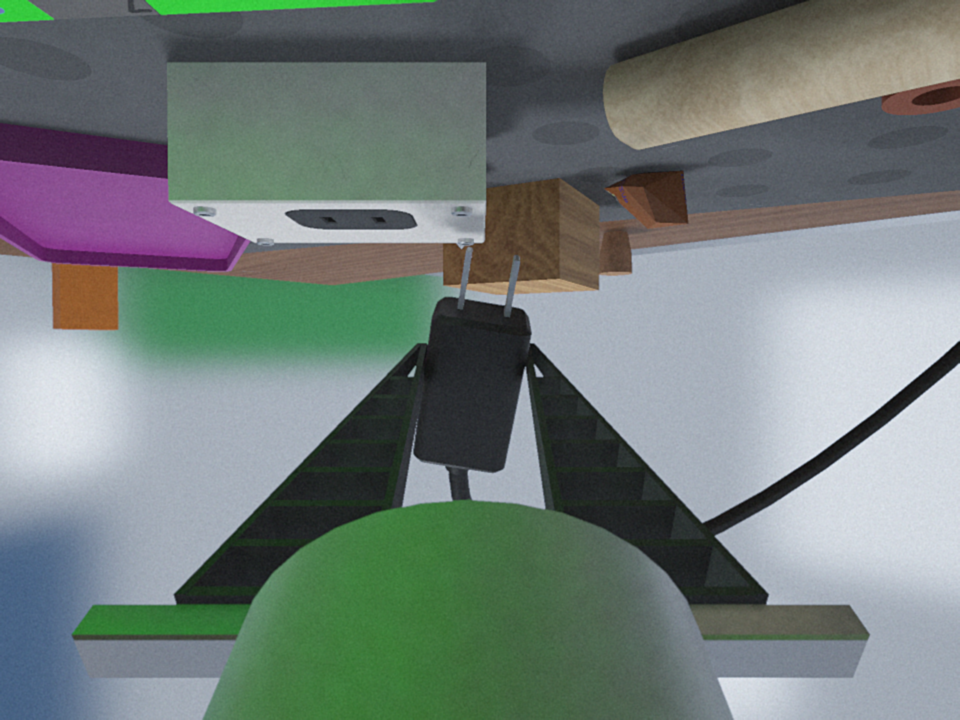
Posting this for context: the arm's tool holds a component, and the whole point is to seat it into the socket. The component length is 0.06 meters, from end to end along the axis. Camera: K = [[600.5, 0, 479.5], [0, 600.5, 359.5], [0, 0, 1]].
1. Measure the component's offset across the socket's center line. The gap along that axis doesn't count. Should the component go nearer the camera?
Yes
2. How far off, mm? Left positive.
-36 mm
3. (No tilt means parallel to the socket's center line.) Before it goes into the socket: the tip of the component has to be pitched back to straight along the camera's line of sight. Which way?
Away from the lens
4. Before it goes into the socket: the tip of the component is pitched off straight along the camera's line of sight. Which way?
Toward the lens
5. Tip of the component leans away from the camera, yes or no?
No
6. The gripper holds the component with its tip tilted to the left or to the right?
The tip is tilted to the right.
